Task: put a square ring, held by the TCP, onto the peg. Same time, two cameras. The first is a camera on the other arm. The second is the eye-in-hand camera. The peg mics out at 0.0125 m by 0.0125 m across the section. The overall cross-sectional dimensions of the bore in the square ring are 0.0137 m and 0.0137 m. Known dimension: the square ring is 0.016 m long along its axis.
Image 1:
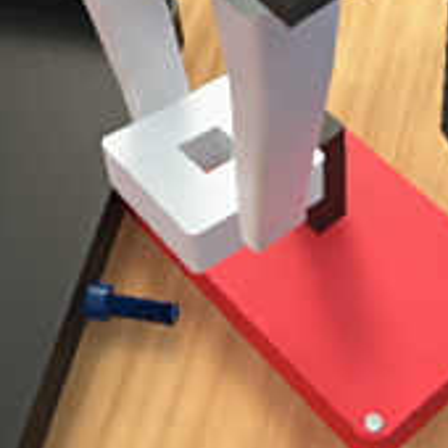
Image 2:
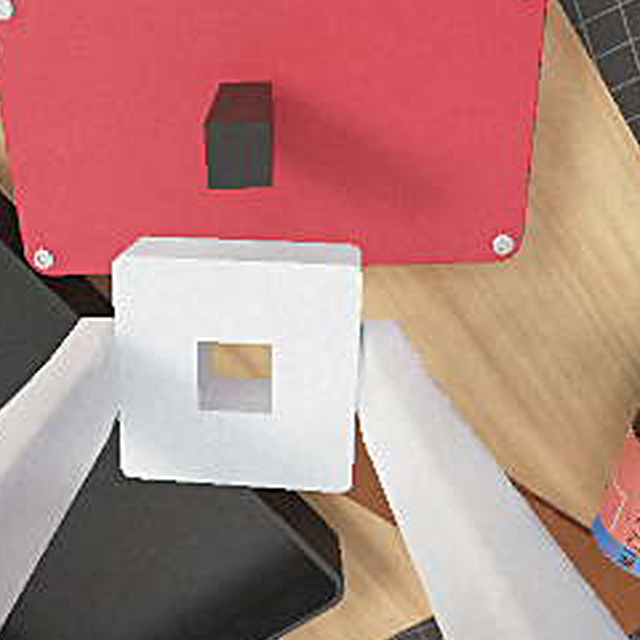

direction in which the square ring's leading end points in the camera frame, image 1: [0.01, 0.71, 0.70]
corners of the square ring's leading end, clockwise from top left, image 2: x=135, y=235, x=362, y=244, x=351, y=452, x=143, y=438
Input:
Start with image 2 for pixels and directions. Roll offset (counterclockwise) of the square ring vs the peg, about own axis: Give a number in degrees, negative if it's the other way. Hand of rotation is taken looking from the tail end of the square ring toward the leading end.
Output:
-3
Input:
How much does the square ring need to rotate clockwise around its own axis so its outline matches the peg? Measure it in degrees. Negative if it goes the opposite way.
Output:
-3
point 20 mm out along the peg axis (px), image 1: x=314, y=83
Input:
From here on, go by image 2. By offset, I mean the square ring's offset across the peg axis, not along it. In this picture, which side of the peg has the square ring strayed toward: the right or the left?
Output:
It has strayed toward the right.
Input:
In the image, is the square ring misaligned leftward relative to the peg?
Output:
No
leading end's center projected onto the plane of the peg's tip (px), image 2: x=247, y=335
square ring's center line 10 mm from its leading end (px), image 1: x=213, y=164
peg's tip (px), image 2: x=238, y=156
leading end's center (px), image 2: x=246, y=346
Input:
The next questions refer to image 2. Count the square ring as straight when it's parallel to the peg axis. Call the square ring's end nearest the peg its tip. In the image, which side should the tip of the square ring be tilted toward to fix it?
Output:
Left
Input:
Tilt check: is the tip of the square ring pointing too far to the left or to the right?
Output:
right
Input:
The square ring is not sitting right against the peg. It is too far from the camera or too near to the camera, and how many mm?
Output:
Too far from the camera, by 37.4 mm.
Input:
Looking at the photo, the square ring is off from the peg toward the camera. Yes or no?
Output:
No
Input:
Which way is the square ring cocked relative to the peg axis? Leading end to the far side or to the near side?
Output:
far side
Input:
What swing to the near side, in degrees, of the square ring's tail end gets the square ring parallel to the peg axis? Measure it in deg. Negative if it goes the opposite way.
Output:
-6
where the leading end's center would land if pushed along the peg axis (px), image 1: x=217, y=198
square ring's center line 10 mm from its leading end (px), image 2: x=239, y=365
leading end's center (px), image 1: x=215, y=188
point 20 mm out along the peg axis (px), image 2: x=233, y=186
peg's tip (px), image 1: x=316, y=125
